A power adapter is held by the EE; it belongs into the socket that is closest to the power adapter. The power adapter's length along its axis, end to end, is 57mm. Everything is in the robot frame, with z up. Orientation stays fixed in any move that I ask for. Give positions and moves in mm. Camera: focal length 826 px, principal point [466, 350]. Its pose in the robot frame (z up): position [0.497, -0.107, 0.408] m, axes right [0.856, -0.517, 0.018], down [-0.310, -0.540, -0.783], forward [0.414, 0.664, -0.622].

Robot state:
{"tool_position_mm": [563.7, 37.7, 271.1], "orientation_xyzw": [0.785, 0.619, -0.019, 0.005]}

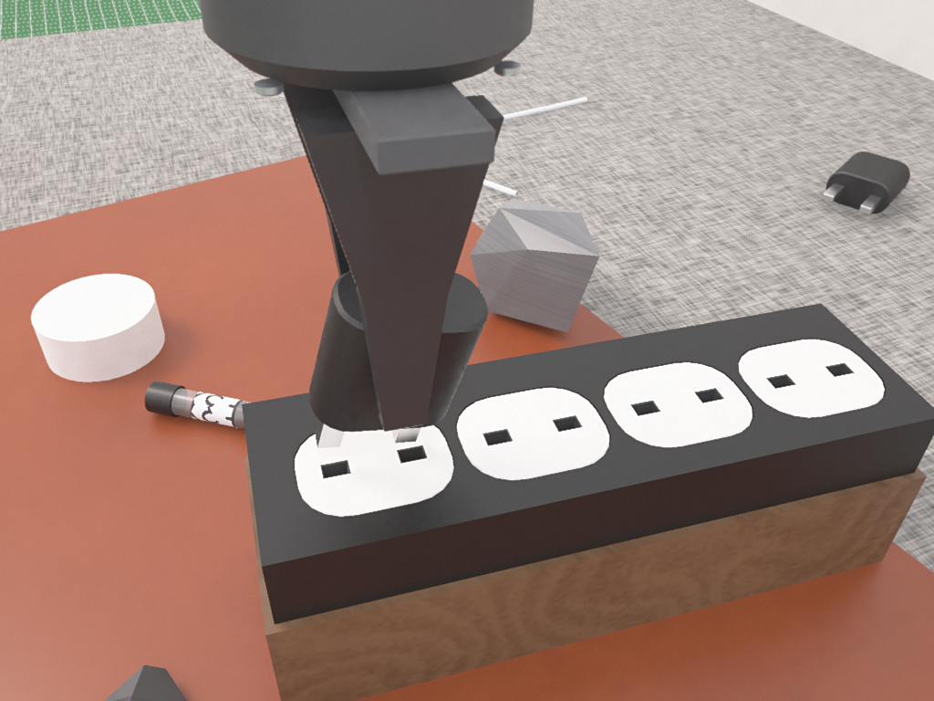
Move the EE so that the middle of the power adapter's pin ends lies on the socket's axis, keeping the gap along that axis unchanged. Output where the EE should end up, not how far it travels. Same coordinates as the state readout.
[564.6, 35.1, 271.1]

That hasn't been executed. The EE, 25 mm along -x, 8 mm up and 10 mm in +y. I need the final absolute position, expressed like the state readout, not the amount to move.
[538.7, 47.7, 279.1]
